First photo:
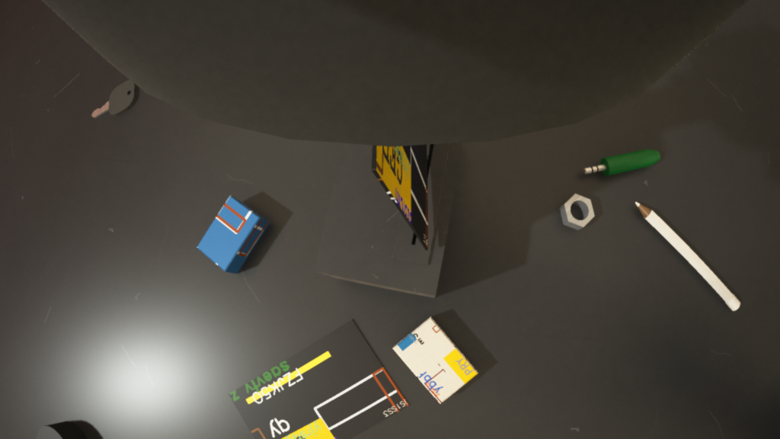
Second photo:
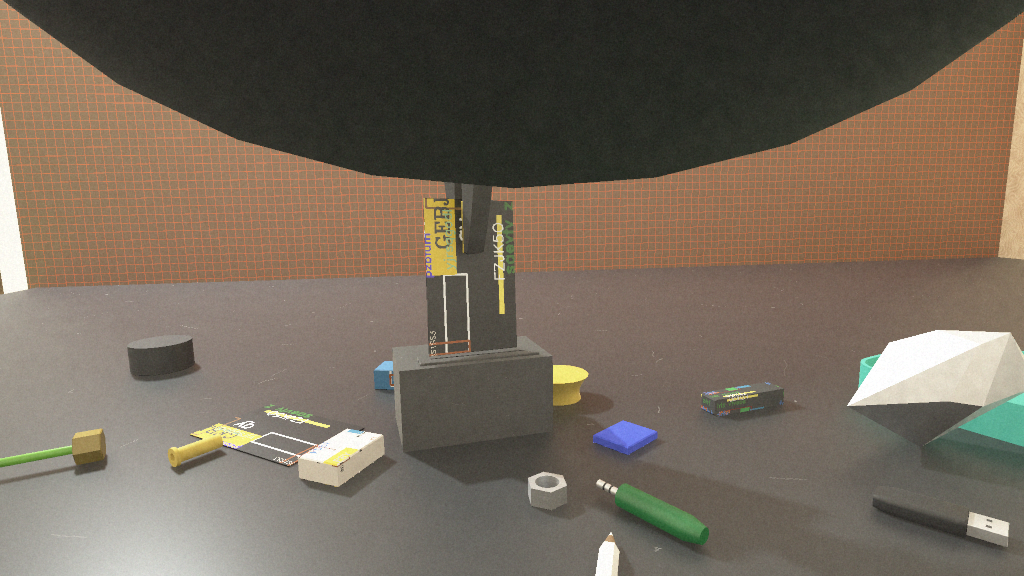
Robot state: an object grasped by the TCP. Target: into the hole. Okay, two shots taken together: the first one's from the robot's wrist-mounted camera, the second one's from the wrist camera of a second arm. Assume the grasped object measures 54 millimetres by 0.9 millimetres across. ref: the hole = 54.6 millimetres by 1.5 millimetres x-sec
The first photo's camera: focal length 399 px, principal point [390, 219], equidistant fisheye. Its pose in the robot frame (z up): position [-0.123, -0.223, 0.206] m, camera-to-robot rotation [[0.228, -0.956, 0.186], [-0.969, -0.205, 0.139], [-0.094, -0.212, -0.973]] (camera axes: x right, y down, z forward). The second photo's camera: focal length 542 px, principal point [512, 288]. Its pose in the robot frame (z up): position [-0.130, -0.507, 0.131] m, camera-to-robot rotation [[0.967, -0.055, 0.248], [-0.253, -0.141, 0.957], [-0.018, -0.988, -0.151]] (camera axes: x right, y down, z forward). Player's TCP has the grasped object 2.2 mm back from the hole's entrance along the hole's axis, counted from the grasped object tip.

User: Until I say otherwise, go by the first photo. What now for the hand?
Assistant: Swing the object's top 6 degrees right and 2 degrees toward the camera, pivoting on its tip. Turn it 11 degrees clockwise, as seen from its top. Shift the object 2.6 mm away from the camera. Then push it straight in.
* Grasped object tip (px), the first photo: [426, 185]
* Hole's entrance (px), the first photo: [425, 180]
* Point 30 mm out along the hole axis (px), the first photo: [424, 154]
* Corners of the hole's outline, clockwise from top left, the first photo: [434, 124], [437, 124], [415, 243], [411, 242]
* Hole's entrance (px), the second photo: [478, 354]
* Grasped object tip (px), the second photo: [474, 351]
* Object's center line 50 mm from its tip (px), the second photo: [471, 263]
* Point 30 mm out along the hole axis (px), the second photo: [477, 302]
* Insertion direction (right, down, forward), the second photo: [0.02, 0.99, 0.15]
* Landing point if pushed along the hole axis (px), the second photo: [474, 355]
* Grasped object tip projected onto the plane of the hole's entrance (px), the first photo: [426, 186]

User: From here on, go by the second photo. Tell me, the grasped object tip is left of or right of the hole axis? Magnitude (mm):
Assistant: Left, 2.2 mm

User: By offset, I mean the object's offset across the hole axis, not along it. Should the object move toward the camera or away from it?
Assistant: away

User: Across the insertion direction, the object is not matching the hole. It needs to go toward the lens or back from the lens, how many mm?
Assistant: Back from the lens, 1.5 mm.

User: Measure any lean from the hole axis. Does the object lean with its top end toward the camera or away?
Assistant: away
